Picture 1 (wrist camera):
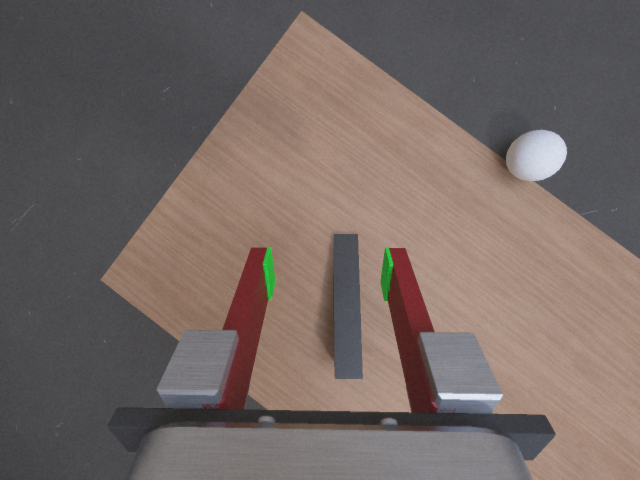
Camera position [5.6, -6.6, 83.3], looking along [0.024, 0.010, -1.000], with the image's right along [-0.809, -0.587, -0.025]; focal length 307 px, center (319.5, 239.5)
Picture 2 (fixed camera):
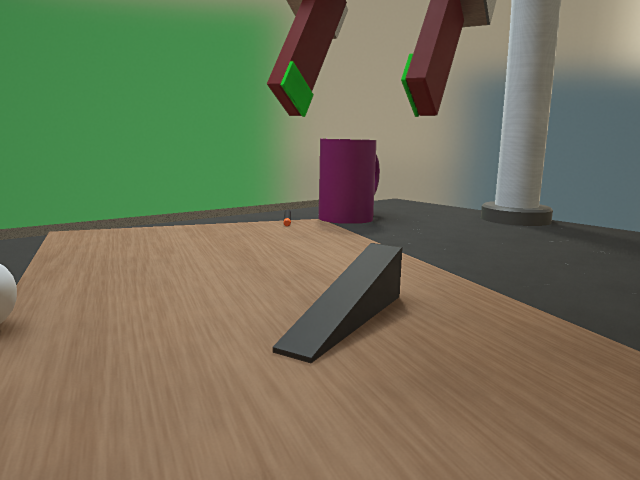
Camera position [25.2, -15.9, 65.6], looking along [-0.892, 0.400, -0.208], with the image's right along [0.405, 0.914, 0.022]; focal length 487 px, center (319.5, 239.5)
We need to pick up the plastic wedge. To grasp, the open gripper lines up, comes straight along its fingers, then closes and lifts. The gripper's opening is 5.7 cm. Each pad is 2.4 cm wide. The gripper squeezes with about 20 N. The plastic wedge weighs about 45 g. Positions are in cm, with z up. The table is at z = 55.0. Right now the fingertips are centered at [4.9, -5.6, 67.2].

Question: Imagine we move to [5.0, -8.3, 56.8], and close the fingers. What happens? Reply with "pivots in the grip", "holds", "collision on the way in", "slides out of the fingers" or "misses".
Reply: misses
